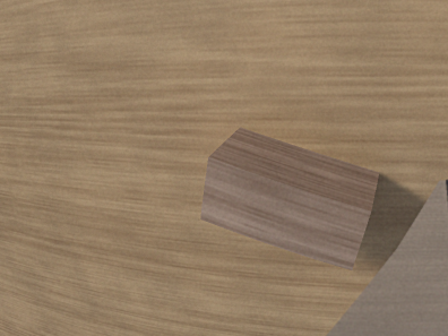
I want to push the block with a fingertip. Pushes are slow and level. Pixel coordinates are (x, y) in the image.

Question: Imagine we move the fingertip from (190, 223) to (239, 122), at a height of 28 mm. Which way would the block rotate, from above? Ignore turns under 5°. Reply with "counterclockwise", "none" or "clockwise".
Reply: clockwise
